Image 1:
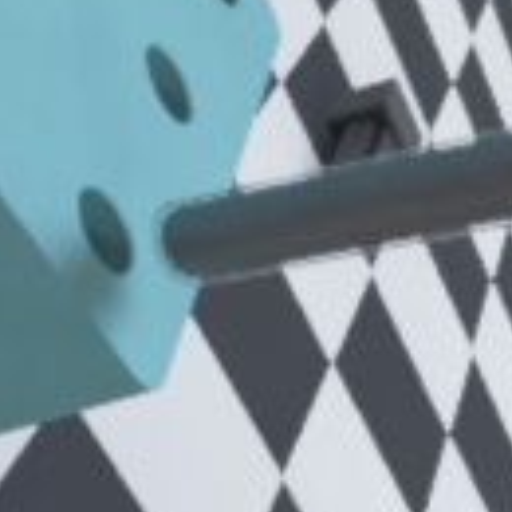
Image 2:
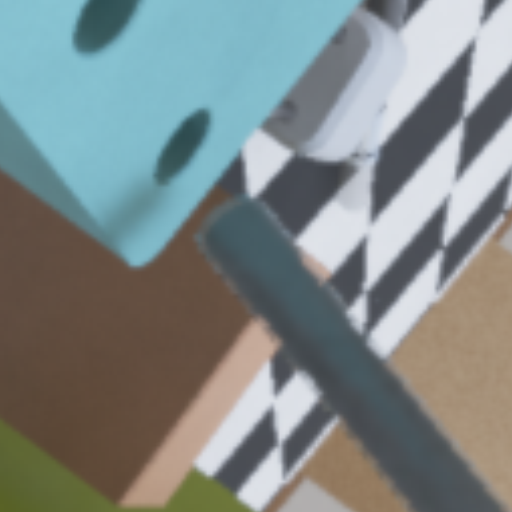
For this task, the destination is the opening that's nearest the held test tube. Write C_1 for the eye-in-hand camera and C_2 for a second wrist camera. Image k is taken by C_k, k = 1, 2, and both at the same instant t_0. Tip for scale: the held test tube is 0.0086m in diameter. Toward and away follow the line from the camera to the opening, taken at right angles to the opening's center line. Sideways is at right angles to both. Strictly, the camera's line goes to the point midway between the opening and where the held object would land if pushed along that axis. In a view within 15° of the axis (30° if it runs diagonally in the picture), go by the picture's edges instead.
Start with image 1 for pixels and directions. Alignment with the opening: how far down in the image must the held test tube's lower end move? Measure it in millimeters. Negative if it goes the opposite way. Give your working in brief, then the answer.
Tip at (178, 245), opening at (108, 230)
Gap along the axis ≈ 7.6 mm
Pushed straight in, it lands at (113, 265)
Its miss has a component of 34.7 px down in the image
Scale that way ≈ 10.43 px/mm
Offset = 34.7 / 10.43 = 3.3 mm
Answer: -3.3

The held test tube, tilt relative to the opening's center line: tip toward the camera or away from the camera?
away

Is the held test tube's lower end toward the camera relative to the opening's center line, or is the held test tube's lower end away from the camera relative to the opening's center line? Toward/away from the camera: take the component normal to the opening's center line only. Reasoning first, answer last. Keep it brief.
Image 1: tip at (178, 245), opening at (108, 230)
Image 2: tip at (226, 219), opening at (184, 147)
Let g be the gap along the axis, d the offset away from image 1's camera, and s the offset downward in image 1
s ≈ 3.3 mm
In image 1 it looks 5.8 mm out along the axis: 0.89 g + 0.46 d = 5.8
In image 2 it looks 3.6 mm across the axis (down is positive): -0.81 d + 0.58 s = 3.6
Solving: g = 7.6 mm, d = -2.1 mm
Answer: toward

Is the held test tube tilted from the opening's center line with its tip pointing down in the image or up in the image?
up
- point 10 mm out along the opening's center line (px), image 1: (194, 204)
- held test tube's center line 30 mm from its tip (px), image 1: (426, 194)
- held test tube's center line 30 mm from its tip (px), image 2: (398, 434)
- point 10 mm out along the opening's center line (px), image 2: (259, 202)
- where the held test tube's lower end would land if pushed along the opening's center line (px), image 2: (169, 177)
